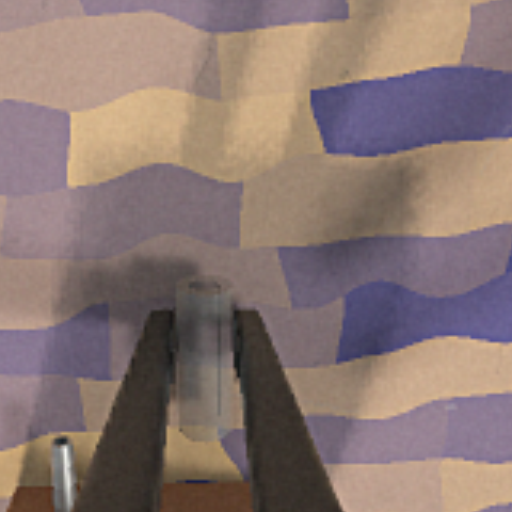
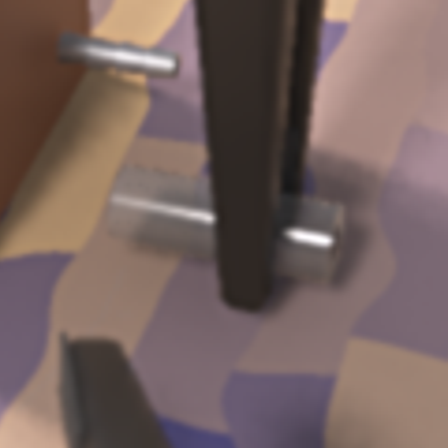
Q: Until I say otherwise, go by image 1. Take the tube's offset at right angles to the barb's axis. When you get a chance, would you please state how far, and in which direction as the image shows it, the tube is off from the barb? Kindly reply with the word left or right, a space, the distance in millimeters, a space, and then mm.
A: right 28 mm
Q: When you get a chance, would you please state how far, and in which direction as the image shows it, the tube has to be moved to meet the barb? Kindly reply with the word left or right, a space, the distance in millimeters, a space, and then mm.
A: left 28 mm
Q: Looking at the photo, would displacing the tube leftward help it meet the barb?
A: Yes
